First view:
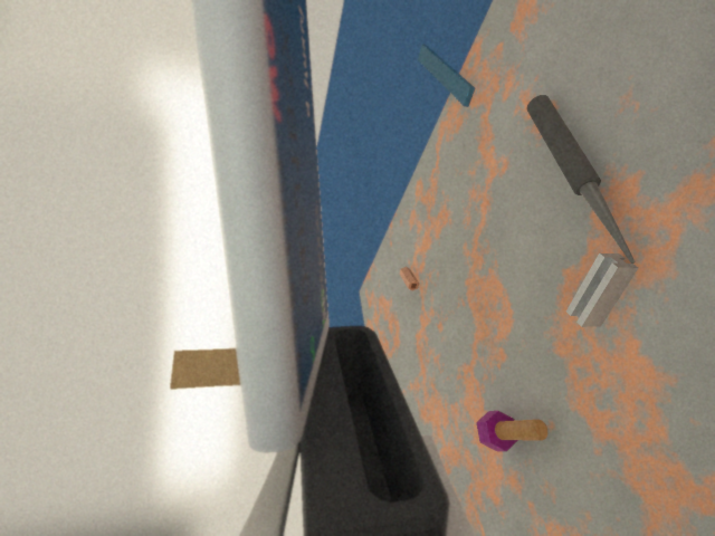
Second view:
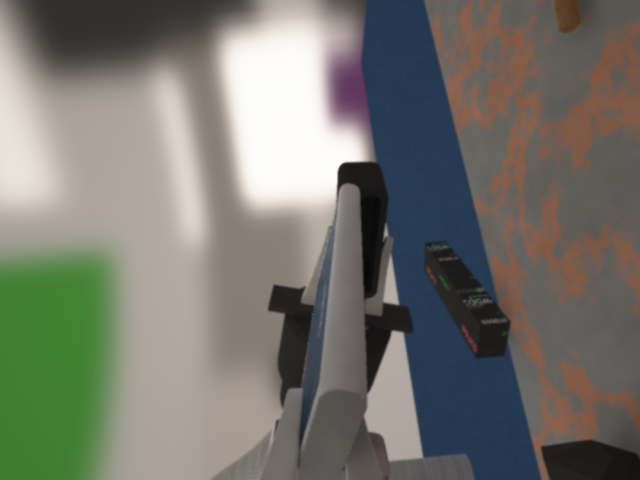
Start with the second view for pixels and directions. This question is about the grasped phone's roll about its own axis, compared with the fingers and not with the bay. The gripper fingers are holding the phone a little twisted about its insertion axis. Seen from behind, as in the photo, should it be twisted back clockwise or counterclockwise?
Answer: Counterclockwise

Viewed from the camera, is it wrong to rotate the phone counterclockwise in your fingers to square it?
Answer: No

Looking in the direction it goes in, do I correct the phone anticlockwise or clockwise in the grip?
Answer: anticlockwise

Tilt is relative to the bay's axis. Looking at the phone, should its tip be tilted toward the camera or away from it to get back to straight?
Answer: toward

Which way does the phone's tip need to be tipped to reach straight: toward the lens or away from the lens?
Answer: Toward the lens, by 5.8°.

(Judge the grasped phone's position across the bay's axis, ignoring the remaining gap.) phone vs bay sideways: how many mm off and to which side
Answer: 16 mm, left

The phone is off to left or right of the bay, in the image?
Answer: Left

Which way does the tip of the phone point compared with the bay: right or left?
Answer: Right

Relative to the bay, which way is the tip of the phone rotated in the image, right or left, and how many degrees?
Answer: Right, 1.9 degrees

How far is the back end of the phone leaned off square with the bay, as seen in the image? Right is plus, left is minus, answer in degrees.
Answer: -1.9°

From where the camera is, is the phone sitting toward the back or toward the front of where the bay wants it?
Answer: front

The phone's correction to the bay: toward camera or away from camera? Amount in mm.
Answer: Away from camera, 9 mm.

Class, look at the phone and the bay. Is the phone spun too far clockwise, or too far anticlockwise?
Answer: clockwise
